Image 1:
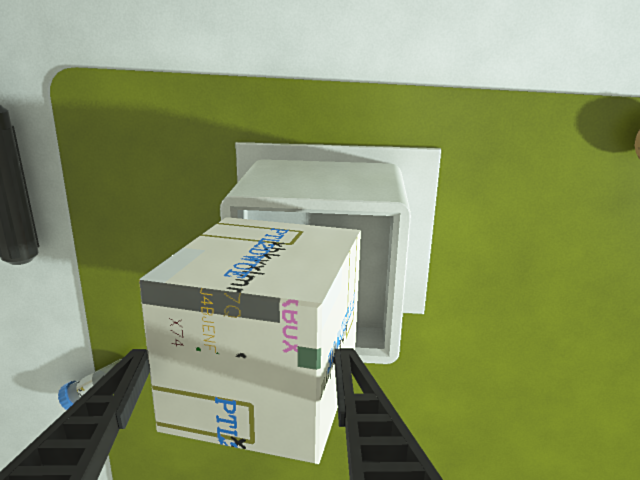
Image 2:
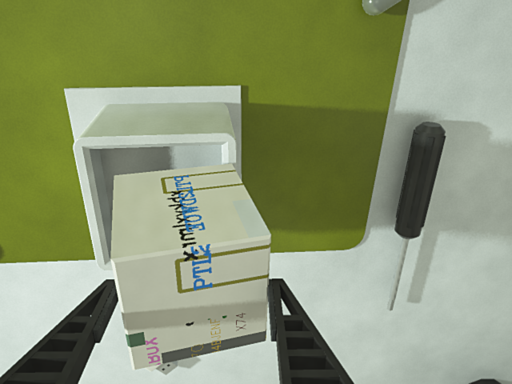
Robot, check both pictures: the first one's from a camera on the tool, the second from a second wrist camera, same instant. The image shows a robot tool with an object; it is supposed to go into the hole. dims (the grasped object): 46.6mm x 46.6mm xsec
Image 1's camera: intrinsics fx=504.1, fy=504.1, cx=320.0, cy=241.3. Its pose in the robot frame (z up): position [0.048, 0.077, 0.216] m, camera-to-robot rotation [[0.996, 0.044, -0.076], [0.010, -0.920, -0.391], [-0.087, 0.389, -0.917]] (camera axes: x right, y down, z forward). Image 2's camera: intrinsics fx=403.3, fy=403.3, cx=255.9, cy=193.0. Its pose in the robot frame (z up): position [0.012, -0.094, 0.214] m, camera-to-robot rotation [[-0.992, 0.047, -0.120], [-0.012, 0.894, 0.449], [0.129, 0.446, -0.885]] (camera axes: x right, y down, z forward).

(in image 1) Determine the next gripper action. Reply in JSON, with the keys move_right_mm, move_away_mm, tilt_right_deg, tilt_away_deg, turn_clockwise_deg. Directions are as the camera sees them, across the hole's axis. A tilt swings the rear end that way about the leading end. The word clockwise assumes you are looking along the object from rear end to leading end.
{"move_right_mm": 7.3, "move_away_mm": 0.9, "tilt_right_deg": 9, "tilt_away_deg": 1, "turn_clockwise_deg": 0}
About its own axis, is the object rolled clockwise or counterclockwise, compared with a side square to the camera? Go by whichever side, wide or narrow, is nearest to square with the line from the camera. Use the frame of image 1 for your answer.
Counterclockwise
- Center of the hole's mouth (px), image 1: (313, 285)
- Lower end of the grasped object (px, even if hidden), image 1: (292, 285)
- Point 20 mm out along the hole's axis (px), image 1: (307, 314)
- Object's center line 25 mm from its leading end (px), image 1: (268, 319)
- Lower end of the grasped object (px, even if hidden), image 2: (179, 217)
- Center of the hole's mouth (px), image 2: (163, 206)
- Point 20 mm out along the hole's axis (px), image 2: (159, 230)
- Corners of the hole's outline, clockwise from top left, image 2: (87, 150), (223, 146), (226, 253), (108, 261)
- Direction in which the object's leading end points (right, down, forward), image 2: [-0.28, -0.47, 0.84]
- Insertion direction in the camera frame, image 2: [-0.13, -0.45, 0.89]
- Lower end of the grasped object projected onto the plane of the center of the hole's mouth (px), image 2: (179, 210)
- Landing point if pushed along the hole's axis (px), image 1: (294, 278)
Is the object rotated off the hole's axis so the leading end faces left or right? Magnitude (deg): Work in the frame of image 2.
9° left
